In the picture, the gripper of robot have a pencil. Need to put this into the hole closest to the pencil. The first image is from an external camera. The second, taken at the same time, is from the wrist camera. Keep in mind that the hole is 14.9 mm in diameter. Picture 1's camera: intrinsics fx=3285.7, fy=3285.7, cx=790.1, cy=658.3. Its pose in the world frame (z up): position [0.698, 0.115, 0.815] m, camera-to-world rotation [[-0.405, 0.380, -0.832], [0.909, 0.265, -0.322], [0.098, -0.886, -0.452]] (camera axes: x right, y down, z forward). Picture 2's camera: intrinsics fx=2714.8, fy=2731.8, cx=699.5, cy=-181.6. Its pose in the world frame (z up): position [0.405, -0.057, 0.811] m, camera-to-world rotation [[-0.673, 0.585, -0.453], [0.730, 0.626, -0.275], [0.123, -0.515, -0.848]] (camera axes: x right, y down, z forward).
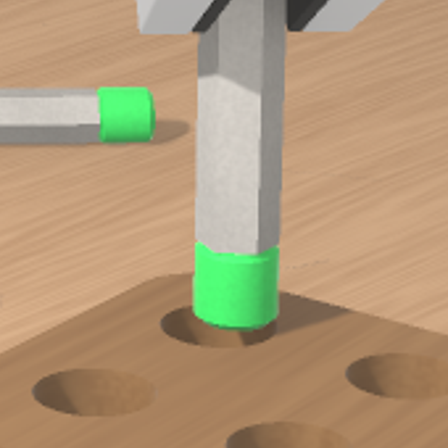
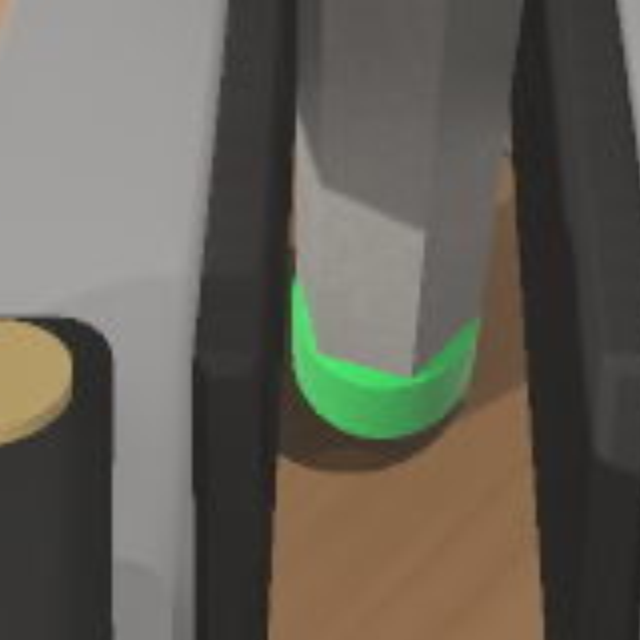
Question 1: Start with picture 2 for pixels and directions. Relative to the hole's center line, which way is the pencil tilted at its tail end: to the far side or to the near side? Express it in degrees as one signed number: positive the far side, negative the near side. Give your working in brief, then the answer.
If it were straight, the pencil would be seen about 20° from end-on
It's seen about 20° from end-on
Its tail end leans 20 - 20 = 0°
=> 0
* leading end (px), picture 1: (235, 318)
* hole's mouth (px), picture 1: (219, 325)
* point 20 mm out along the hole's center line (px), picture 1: (222, 175)
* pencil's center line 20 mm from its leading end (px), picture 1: (239, 168)
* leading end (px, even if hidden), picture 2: (383, 356)
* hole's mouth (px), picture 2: (351, 350)
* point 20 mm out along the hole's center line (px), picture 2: (356, 216)
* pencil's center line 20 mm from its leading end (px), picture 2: (392, 222)
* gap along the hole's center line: 1.2 mm
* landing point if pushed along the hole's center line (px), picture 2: (383, 363)
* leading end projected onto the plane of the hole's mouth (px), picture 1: (235, 327)
